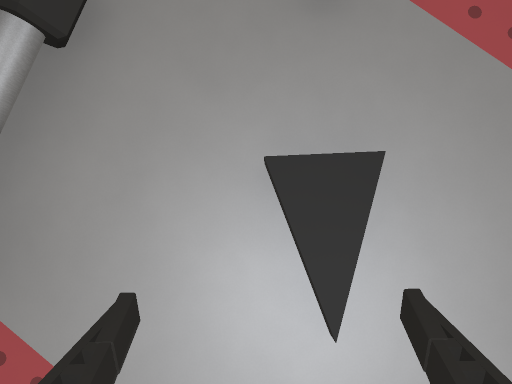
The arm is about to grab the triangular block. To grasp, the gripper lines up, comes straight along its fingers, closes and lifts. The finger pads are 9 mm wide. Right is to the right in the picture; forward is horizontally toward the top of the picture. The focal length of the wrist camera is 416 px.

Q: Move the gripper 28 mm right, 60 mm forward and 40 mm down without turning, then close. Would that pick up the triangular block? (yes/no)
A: no

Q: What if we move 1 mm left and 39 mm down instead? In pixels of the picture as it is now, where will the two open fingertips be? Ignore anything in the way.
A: (164, 291) and (369, 289)

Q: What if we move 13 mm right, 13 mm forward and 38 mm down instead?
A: (196, 260) and (402, 257)
